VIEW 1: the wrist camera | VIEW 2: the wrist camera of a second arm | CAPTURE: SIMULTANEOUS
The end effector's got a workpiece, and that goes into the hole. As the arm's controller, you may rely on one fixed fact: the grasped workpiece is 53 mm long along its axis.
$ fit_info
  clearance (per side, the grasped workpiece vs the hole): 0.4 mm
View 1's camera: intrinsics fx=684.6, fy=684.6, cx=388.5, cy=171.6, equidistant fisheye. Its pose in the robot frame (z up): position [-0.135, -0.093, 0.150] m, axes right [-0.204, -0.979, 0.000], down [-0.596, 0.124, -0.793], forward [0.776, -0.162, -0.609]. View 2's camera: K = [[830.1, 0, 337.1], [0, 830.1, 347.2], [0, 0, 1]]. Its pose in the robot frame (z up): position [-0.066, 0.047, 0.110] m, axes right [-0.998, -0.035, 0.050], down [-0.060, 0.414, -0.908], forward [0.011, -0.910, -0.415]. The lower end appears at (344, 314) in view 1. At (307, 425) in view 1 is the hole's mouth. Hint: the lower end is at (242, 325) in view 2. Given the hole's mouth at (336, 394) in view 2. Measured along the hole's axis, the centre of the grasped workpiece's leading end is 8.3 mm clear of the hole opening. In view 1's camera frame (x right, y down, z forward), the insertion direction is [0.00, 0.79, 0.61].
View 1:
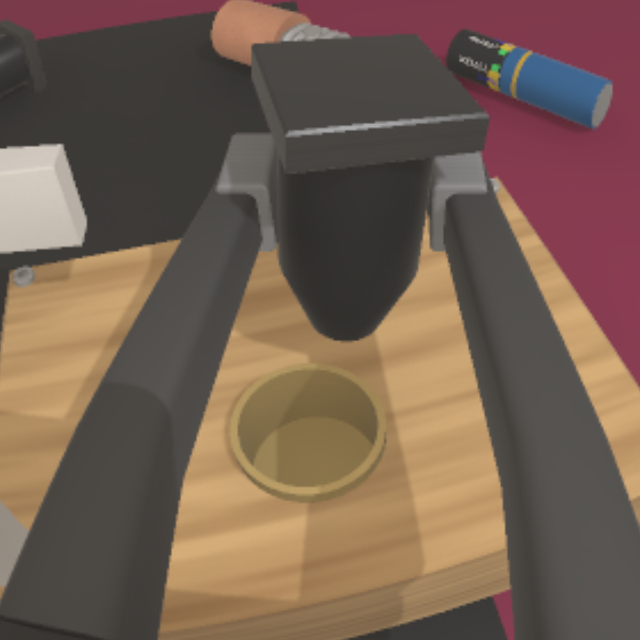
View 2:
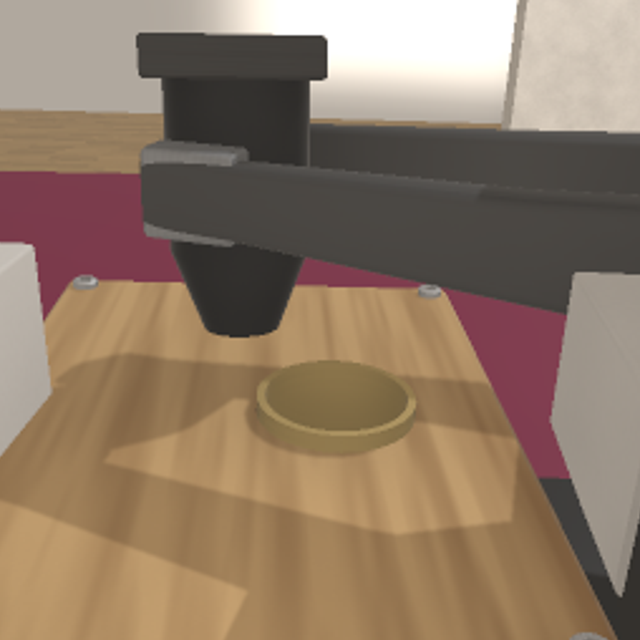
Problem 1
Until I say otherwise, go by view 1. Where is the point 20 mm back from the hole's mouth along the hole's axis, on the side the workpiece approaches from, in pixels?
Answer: (296, 364)

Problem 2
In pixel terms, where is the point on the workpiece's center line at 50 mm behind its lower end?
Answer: (360, 93)

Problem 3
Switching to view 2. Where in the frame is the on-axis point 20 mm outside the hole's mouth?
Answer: (342, 295)

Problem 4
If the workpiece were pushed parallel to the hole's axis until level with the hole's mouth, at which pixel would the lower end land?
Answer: (241, 363)

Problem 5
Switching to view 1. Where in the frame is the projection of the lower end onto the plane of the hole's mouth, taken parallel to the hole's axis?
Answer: (346, 340)

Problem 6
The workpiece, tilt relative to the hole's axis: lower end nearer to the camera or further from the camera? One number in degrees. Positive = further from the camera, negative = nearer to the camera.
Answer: -2.5

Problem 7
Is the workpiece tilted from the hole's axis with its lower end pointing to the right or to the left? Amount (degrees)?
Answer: left, 5.5°

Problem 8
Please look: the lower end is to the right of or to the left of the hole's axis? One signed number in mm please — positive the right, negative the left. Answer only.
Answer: 9.8

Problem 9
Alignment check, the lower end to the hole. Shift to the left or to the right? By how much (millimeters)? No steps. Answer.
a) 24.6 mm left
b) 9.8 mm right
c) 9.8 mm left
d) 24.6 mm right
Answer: c

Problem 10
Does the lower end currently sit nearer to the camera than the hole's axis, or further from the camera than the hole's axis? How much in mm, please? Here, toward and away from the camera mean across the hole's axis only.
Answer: further, 20.0 mm

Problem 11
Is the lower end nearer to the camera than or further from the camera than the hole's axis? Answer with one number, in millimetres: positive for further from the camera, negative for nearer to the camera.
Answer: 20.0

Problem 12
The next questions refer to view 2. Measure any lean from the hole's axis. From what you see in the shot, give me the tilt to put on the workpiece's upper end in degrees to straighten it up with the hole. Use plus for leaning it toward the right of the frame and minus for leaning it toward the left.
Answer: 1.7°

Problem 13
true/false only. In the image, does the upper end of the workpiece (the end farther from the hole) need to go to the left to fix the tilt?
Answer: false
